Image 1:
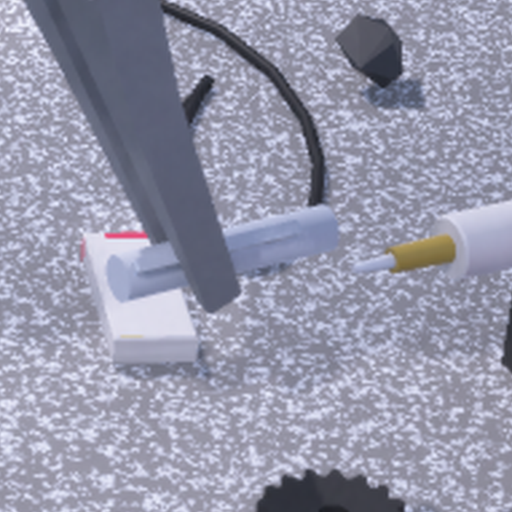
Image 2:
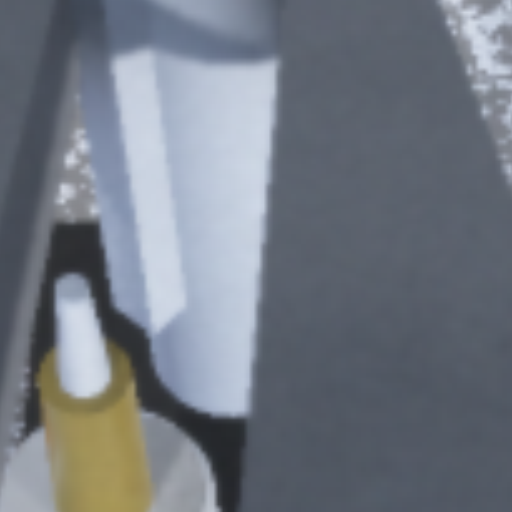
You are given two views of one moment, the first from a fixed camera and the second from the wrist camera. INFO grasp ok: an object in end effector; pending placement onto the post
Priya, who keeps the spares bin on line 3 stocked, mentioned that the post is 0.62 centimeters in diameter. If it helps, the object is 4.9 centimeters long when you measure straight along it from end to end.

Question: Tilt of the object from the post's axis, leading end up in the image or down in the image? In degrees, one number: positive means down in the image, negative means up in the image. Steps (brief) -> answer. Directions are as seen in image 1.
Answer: Leading end at (327, 227)
30 mm back along its center line: (201, 258)
If it were straight, that would be at (200, 254)
The difference has a component of 4.0 px down in the image
At about 5.0 px/mm, that's 4.0 / 5.0 = 0.8 mm
Its tail end leans asin(0.8 / 30) = 2° that way, so its leading end points up in the image
Final answer: -2
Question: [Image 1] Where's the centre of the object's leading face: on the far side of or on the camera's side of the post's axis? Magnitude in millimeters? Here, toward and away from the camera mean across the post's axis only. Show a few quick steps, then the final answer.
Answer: Image 1: leading end at (327, 227), post at (353, 269)
Image 2: leading end at (238, 346), post at (71, 287)
Let g be the gap along the axis, d the offset away from image 1's camera, and s the offset downward in image 1
s ≈ -9.4 mm
In image 1 it looks 3.3 mm out along the axis: 0.86 g + 0.51 d = 3.3
In image 2 it looks 8.7 mm across the axis (right is positive): 0.91 d - 0.42 s = 8.7
Solving: g = 0.7 mm, d = 5.2 mm
Final answer: far side, 5.2 mm
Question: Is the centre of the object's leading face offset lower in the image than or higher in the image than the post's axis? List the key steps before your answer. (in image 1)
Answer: Leading end at (327, 227), post at (353, 269)
Gap along the axis ≈ 0.8 mm
Pushed straight on, it lands at (330, 226)
Its miss has a component of 46.3 px up in the image
Scale that way ≈ 4.91 px/mm
Offset = 46.3 / 4.91 = 9.4 mm
Final answer: higher
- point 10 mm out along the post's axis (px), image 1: (311, 278)
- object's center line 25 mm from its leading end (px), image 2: (205, 65)
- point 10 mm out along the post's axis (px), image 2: (55, 184)
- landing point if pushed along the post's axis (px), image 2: (239, 354)
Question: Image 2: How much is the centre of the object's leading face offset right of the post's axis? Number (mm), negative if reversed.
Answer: 8.9
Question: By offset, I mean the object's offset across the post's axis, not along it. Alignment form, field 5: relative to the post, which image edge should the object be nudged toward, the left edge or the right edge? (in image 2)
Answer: Left edge
